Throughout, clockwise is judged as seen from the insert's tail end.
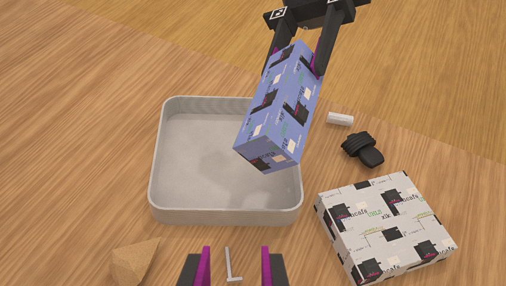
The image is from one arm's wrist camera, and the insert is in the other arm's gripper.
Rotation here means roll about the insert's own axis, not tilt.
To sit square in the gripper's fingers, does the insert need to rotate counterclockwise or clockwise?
counterclockwise
